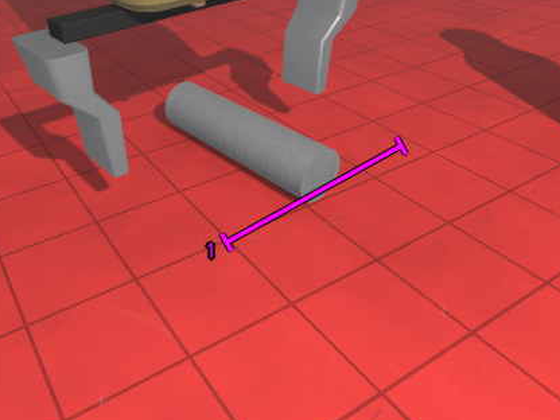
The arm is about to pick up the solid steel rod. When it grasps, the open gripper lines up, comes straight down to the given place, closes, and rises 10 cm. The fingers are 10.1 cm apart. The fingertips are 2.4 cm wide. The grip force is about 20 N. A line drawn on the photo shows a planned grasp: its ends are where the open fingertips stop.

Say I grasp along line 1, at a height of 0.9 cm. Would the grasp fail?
No.
